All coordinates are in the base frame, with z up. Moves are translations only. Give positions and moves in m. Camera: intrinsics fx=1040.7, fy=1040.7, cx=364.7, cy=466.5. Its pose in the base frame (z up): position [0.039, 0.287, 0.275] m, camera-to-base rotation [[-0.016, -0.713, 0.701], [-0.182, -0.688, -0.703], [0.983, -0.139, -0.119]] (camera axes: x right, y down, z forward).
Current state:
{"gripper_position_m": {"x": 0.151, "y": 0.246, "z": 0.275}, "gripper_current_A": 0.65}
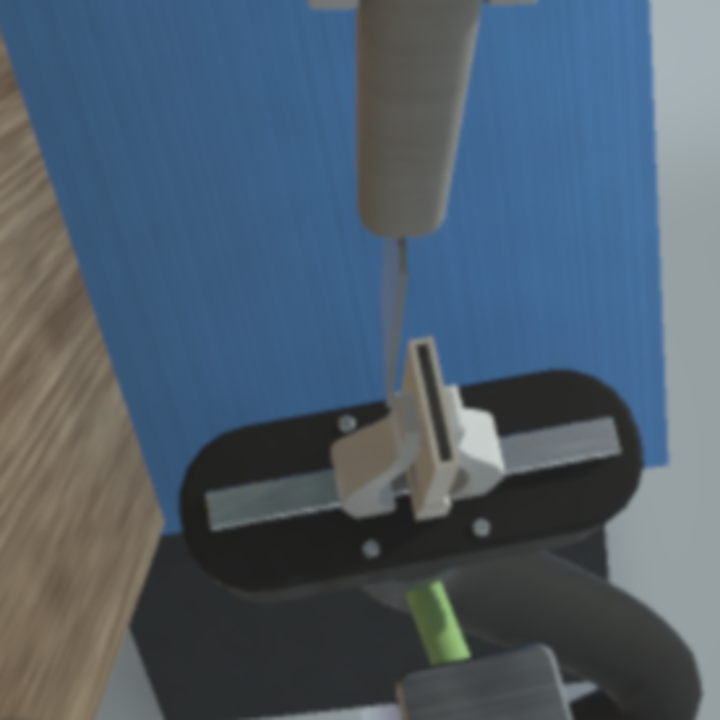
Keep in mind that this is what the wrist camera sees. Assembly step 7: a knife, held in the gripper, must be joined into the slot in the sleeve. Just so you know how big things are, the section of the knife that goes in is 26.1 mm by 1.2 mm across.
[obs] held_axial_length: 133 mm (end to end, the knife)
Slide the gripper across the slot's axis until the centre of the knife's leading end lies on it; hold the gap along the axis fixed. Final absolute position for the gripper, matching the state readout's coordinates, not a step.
{"x": 0.145, "y": 0.241, "z": 0.285}
